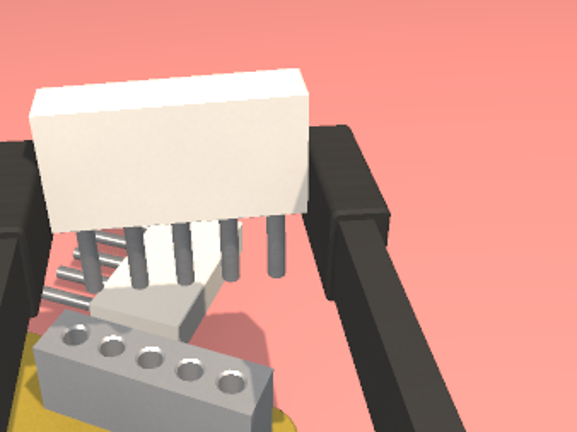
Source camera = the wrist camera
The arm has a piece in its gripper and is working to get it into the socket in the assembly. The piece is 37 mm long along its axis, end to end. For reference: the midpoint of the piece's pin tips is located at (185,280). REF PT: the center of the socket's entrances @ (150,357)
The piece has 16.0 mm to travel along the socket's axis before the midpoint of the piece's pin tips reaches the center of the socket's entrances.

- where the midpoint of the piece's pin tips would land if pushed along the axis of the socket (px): (189,347)
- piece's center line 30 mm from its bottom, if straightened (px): (178,129)
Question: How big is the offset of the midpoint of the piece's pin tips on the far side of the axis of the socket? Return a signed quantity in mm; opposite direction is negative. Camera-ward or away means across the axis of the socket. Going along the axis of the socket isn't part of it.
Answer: 2
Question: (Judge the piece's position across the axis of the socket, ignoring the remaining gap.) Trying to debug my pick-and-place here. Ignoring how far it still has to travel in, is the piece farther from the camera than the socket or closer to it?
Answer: Farther
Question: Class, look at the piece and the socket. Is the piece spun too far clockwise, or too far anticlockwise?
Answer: anticlockwise
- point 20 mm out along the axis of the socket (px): (142,271)
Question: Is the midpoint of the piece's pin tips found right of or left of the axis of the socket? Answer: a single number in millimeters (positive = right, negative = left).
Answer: 7
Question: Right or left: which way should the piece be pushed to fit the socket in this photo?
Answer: It should be pushed to the left.
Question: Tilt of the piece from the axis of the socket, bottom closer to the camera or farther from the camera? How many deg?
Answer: farther, 1°
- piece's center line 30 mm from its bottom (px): (172,131)
